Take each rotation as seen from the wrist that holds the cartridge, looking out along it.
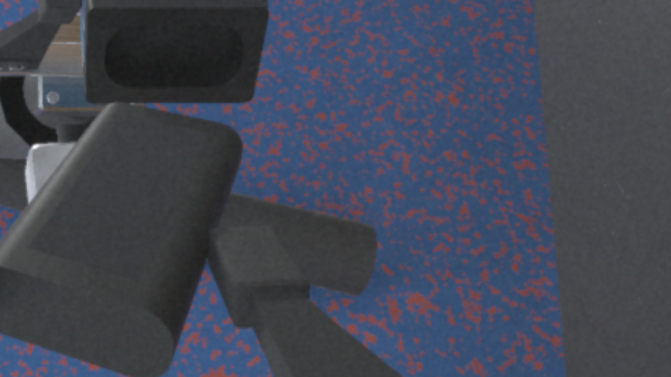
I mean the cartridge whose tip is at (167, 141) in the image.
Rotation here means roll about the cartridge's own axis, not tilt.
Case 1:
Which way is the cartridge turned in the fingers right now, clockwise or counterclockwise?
clockwise
